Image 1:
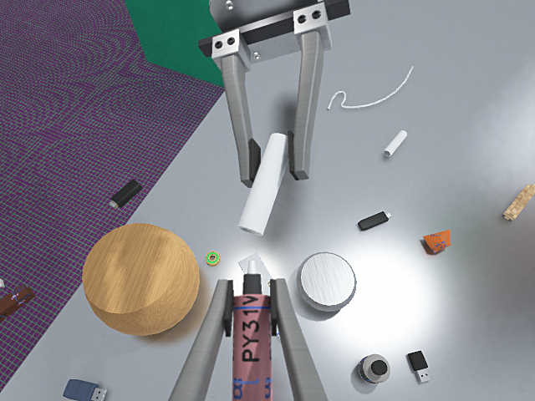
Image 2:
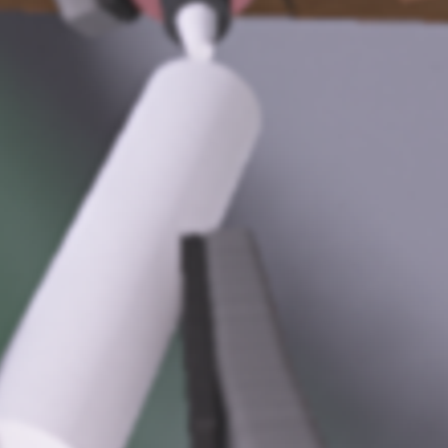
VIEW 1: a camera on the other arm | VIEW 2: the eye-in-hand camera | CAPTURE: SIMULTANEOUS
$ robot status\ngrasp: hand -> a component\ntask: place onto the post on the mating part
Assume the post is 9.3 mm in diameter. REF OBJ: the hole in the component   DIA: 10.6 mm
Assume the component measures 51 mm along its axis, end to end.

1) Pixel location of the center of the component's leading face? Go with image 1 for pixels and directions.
(249, 231)
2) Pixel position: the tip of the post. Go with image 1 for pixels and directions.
(251, 261)
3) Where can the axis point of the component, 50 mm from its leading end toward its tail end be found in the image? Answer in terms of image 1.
(282, 140)
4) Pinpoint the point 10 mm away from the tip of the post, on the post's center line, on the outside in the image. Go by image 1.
(251, 240)
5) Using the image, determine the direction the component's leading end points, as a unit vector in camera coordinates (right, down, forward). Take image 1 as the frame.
[-0.32, 0.92, -0.23]
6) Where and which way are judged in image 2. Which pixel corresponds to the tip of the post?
(200, 52)
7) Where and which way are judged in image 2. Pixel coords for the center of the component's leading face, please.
(205, 105)
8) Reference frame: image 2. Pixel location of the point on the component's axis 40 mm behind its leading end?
(72, 381)
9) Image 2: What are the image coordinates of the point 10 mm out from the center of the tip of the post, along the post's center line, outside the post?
(205, 106)
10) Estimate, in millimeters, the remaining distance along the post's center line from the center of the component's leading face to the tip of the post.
13.8 mm
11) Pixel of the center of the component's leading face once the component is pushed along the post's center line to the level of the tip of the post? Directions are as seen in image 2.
(197, 31)
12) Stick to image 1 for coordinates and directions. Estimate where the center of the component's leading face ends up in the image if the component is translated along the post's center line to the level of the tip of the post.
(249, 259)
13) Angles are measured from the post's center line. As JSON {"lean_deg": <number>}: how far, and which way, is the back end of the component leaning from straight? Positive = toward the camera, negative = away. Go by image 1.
{"lean_deg": 7}
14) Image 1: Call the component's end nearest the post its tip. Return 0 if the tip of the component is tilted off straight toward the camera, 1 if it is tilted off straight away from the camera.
1
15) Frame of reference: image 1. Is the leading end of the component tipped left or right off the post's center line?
left
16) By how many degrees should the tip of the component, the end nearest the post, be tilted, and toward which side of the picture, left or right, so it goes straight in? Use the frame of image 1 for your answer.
19° to the right
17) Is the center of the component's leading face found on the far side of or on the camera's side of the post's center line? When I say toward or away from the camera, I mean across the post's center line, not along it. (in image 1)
camera's side
